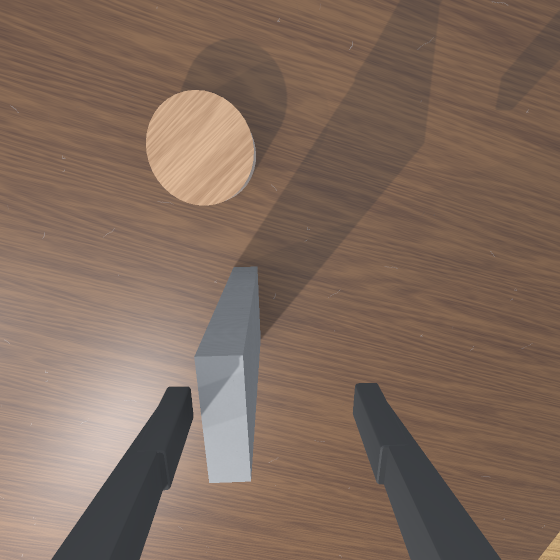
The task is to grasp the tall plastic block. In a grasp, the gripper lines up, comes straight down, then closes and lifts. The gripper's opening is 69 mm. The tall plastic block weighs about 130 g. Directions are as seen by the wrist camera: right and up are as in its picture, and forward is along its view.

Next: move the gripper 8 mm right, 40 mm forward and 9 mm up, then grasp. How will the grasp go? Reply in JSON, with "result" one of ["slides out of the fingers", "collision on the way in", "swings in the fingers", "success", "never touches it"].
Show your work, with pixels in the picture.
Open fingertips: [226, 357] and [350, 355]
Their height above the table: 78 mm
Way in: a finger hits the tall plastic block at [209, 436].
Answer: {"result": "collision on the way in"}

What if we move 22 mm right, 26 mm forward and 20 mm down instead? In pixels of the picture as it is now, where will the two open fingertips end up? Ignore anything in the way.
[250, 422] and [385, 419]

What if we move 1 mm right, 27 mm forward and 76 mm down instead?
[210, 530] and [343, 526]
